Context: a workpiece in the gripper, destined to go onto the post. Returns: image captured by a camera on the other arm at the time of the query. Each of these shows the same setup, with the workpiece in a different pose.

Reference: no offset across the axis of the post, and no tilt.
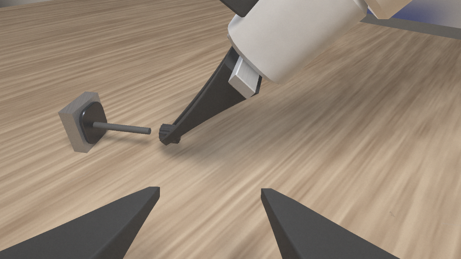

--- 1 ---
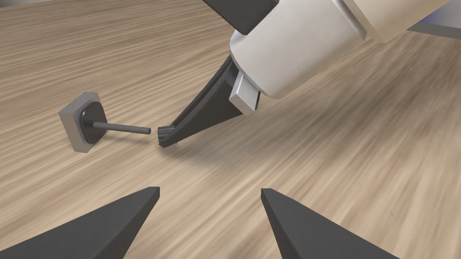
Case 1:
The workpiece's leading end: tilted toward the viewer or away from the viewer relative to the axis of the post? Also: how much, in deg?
13° toward
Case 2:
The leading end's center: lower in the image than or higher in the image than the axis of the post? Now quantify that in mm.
2.9 mm lower
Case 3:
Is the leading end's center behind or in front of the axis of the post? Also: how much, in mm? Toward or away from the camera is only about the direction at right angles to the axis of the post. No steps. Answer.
2.1 mm behind
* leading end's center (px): (159, 136)

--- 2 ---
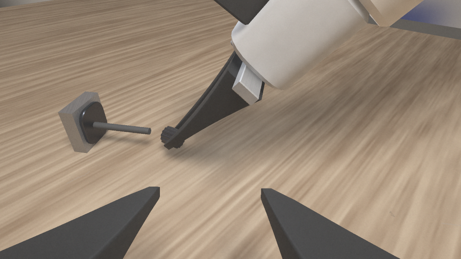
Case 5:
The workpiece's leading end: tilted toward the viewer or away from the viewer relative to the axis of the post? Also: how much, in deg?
16° away
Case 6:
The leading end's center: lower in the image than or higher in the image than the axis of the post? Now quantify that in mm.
1.1 mm lower
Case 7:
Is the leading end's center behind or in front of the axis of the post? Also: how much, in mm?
4.3 mm behind
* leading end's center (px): (166, 134)

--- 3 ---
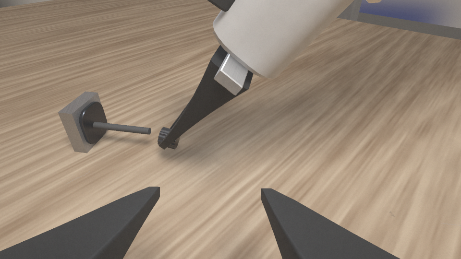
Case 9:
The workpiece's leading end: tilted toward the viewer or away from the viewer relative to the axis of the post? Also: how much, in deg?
8° toward
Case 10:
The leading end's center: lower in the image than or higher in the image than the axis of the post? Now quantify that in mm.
2.5 mm lower
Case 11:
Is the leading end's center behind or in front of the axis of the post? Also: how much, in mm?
3.1 mm in front
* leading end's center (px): (161, 135)

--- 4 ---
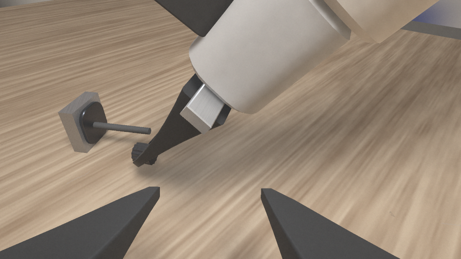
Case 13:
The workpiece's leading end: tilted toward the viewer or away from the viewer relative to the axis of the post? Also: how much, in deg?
3° away
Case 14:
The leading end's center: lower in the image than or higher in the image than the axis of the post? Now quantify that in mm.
16.5 mm lower
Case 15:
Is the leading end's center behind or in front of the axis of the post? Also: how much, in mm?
17.5 mm in front
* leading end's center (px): (136, 151)

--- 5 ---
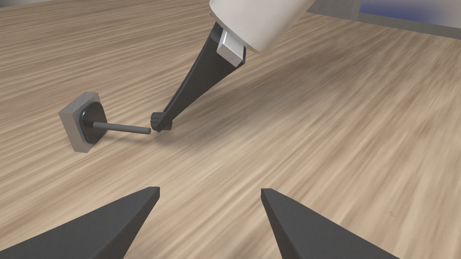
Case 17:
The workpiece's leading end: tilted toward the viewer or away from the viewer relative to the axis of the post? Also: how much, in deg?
3° toward
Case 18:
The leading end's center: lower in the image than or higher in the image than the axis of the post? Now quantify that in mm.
8.2 mm higher
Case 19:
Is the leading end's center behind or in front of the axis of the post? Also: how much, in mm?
2.9 mm behind
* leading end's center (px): (153, 121)
